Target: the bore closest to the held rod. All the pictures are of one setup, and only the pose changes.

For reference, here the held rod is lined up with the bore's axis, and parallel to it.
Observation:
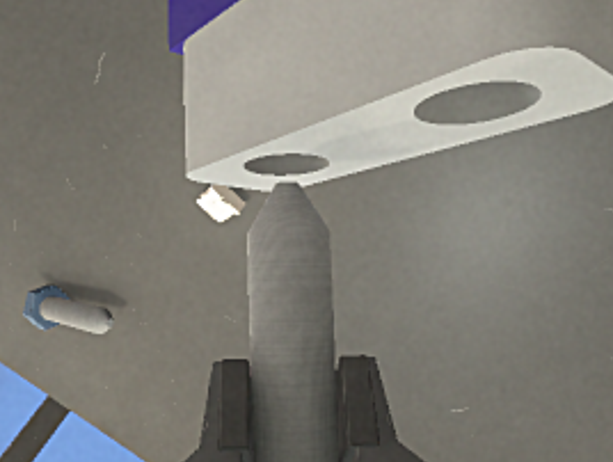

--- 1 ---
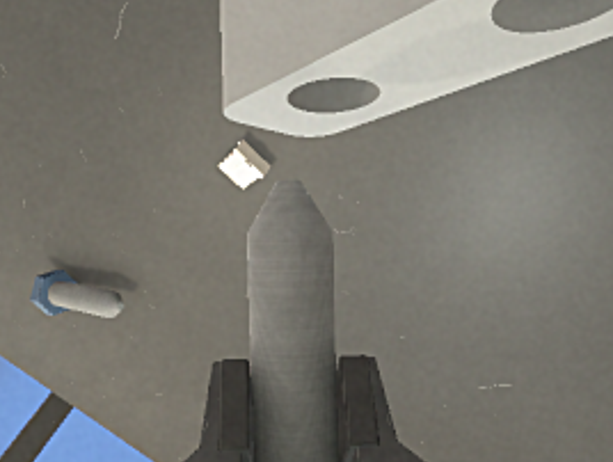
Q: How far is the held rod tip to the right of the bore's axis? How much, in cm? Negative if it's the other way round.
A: -1.04
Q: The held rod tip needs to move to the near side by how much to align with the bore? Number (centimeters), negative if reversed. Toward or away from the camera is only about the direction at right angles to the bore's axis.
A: 0.33
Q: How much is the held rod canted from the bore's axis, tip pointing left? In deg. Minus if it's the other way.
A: -1

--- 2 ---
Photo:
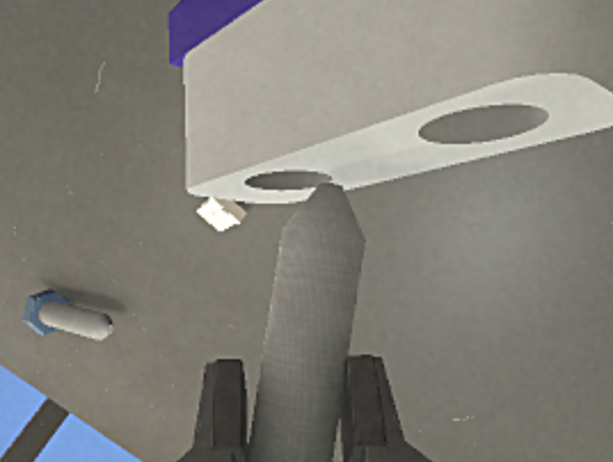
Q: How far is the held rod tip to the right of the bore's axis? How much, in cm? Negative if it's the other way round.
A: 0.98
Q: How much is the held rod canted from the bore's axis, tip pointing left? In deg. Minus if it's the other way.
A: -11

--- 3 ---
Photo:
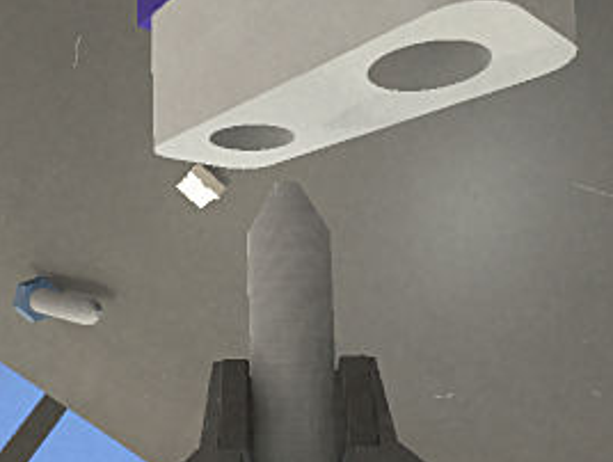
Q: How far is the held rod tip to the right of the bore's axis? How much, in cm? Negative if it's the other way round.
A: 0.77
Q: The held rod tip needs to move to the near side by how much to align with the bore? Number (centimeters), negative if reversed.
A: 0.04
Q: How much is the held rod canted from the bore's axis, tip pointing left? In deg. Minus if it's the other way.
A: 0

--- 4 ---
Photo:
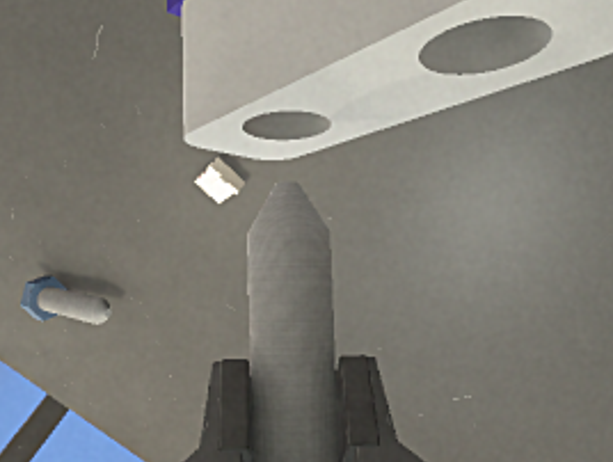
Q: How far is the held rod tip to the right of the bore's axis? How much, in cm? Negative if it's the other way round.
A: -0.02
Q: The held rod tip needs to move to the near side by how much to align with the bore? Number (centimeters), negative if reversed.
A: 0.41
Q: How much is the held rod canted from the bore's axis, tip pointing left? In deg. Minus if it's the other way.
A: 0

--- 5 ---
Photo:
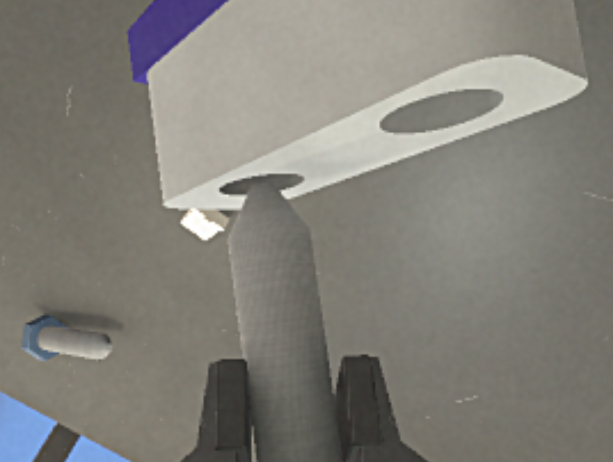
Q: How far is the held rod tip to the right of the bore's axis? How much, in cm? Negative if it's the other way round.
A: 0.00
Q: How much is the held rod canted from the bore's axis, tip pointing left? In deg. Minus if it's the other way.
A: 0

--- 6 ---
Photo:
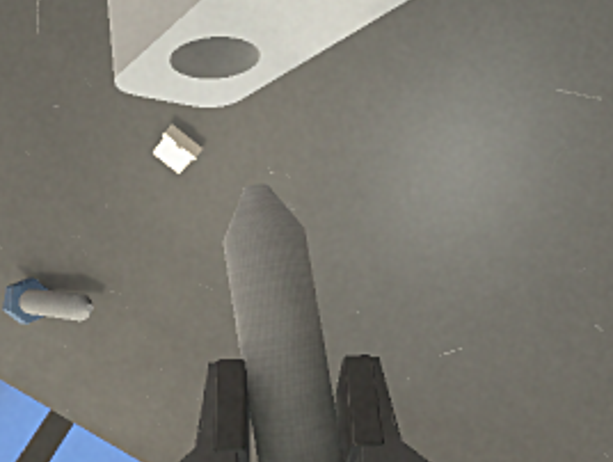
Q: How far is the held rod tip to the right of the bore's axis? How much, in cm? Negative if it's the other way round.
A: 0.62
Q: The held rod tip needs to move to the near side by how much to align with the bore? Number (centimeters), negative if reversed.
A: 0.77
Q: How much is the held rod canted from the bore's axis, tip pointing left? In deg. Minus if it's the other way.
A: 3

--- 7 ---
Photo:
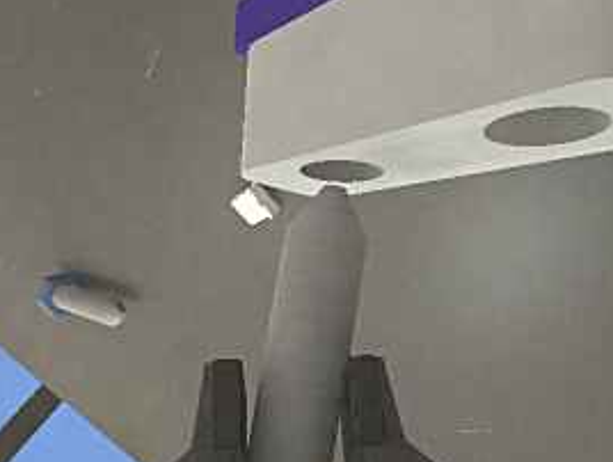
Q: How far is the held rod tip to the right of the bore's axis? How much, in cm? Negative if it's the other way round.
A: -0.14
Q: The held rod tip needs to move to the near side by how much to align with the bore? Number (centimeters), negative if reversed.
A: -0.16
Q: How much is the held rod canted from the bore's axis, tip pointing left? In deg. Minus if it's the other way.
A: -7
